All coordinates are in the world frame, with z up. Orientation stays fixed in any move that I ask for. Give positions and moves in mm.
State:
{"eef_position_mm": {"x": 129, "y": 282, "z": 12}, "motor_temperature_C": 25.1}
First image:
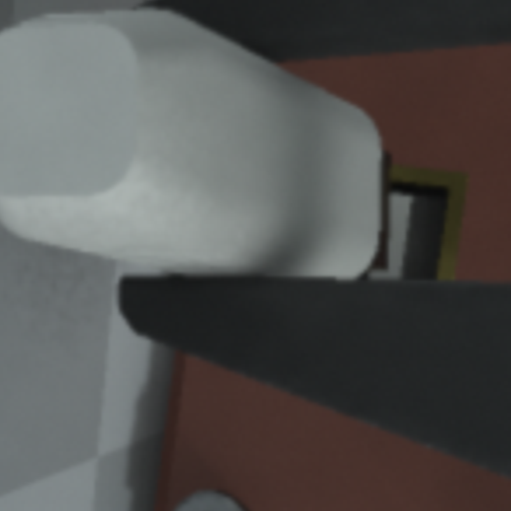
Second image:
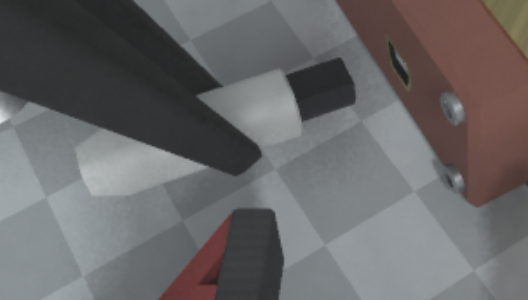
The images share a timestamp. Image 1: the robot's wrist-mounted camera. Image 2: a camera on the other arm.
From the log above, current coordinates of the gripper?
{"x": 129, "y": 282, "z": 12}
